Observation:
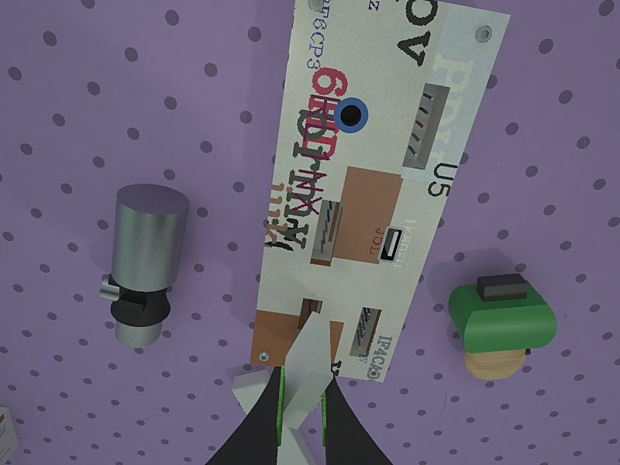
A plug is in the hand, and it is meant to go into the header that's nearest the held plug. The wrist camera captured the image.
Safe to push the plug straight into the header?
Not yet. Turn the plug 16° anticlockwise, as seen from its rear end. Then slide it straight in.

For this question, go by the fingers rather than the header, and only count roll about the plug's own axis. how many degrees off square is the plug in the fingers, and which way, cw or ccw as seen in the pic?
25° cw

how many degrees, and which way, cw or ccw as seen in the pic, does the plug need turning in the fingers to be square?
25° ccw
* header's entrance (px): (307, 325)
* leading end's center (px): (307, 337)
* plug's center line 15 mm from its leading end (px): (305, 367)
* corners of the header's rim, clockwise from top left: (303, 298), (322, 300), (311, 350), (293, 347)
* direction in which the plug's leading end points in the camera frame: [0.03, -0.45, 0.89]
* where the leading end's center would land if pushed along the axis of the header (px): (307, 325)
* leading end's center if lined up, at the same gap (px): (307, 336)
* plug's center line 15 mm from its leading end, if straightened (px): (305, 367)
